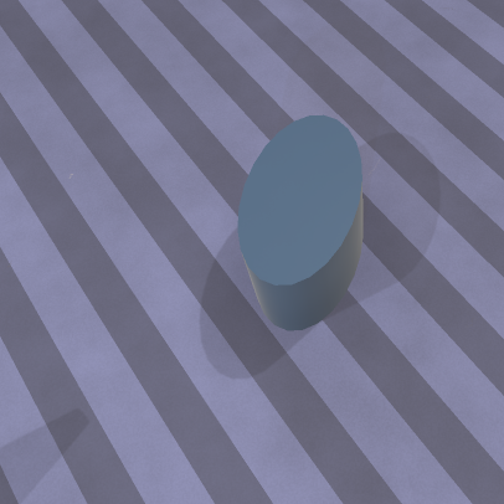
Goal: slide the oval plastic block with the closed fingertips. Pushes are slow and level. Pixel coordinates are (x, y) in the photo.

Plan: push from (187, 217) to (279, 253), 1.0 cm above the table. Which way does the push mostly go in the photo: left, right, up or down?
right

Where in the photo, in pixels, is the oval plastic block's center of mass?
(305, 221)

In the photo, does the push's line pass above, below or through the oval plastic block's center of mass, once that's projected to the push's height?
Below it

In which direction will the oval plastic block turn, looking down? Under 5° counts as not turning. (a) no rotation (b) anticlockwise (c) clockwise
b
